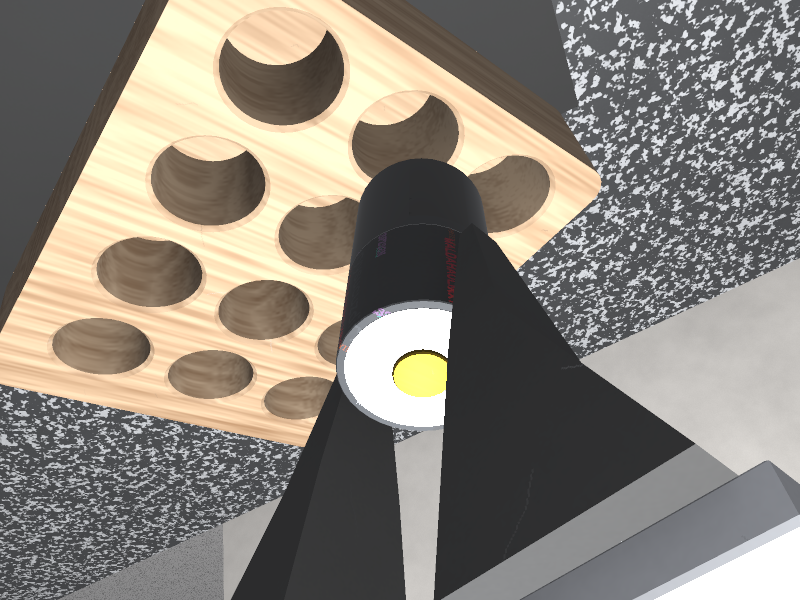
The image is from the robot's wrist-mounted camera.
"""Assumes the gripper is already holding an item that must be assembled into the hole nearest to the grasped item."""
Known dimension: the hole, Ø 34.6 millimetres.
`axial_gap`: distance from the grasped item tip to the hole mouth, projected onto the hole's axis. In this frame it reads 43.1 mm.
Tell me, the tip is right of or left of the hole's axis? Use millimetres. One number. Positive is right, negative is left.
-2.7

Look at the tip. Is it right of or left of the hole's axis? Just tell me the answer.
left

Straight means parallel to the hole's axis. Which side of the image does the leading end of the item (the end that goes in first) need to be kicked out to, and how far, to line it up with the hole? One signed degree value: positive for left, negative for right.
8°

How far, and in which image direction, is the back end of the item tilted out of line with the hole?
8° to the left
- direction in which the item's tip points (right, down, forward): [0.02, -0.58, 0.81]

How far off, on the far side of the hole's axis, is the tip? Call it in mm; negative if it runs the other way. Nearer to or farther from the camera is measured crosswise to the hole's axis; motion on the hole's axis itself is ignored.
-8.6

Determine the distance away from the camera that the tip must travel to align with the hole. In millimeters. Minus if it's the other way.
8.6

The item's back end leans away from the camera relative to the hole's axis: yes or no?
no

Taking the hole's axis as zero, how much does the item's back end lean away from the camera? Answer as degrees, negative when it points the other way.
-15
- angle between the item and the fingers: 0 degrees
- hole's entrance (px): x=406, y=144
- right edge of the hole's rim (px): x=458, y=126
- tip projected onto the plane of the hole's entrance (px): x=391, y=124
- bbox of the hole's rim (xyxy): [352, 95, 459, 187]
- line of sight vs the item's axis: 28 degrees
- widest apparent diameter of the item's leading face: 125 px
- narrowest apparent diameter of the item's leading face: 110 px
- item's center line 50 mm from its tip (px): x=422, y=335
